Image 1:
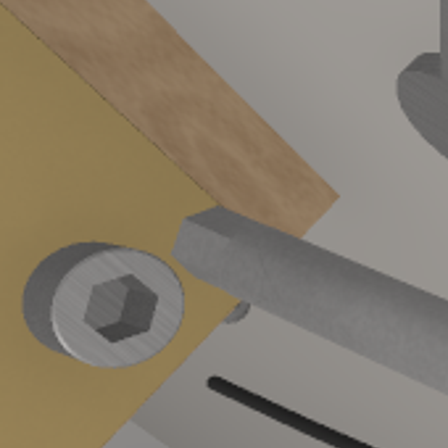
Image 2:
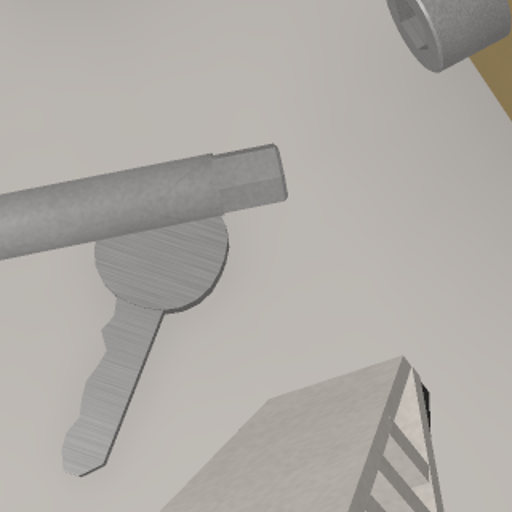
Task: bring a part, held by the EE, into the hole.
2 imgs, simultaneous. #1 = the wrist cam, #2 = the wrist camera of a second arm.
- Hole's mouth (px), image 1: (121, 308)
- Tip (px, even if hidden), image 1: (203, 239)
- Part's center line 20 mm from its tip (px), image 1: (307, 285)
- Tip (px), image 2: (282, 171)
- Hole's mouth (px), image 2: (410, 23)
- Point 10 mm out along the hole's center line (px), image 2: (354, 52)
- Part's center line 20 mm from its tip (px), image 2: (153, 197)
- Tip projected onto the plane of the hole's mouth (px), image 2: (434, 89)
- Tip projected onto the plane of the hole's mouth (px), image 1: (121, 225)
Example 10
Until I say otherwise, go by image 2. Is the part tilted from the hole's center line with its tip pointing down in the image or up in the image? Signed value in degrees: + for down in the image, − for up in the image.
17
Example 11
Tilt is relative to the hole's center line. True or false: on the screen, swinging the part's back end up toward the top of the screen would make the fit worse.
True
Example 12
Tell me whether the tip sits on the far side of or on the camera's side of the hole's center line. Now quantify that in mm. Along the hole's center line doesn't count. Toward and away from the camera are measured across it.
5.3 mm to the far side
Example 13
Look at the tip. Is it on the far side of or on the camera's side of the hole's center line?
Far side
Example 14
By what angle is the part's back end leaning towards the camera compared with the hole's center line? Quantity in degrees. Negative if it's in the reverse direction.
-6
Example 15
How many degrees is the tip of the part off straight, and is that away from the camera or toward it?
6°, toward the camera
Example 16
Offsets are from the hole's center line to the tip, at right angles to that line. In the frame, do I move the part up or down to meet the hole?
up
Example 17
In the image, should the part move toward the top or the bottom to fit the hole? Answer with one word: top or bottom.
top
